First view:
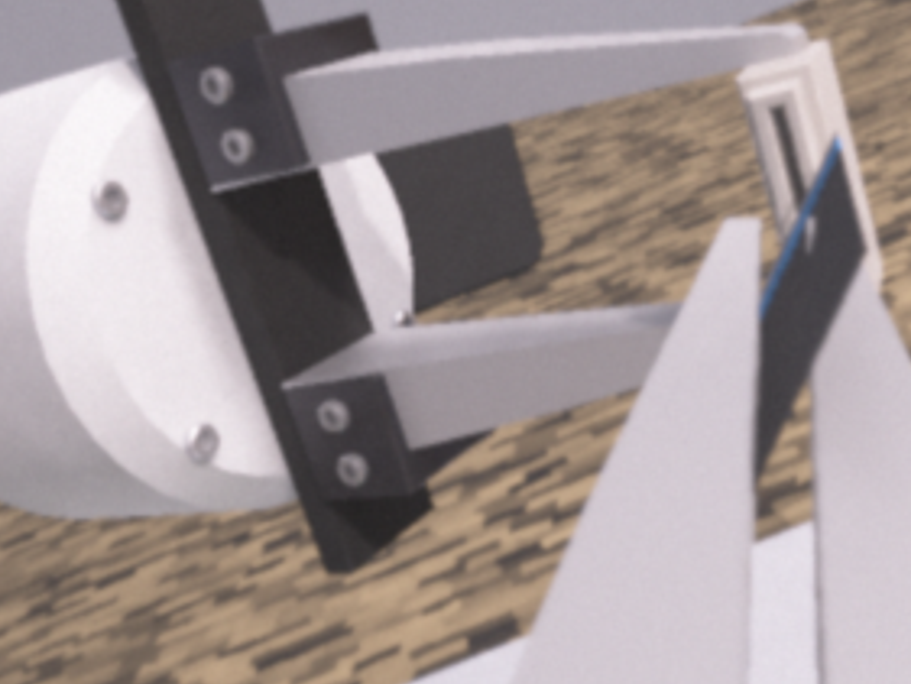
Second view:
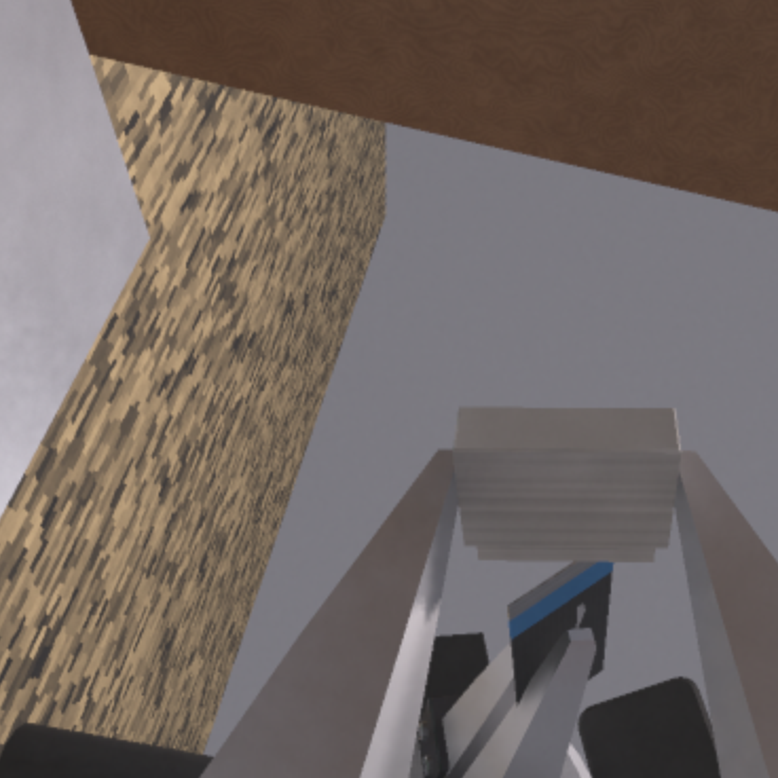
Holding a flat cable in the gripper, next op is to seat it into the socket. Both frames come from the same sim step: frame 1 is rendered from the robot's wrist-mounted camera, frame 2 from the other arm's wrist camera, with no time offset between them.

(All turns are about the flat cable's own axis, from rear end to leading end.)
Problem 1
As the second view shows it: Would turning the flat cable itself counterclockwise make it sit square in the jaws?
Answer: No
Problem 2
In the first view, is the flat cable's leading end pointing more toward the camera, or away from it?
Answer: Away
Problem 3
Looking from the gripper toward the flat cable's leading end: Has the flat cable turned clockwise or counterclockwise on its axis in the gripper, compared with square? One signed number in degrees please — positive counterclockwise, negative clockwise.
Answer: -24
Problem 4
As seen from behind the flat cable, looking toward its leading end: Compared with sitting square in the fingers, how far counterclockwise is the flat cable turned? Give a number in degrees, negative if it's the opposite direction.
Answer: -24
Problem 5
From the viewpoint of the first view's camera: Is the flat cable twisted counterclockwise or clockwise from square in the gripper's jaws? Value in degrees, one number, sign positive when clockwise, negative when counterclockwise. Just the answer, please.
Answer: 24
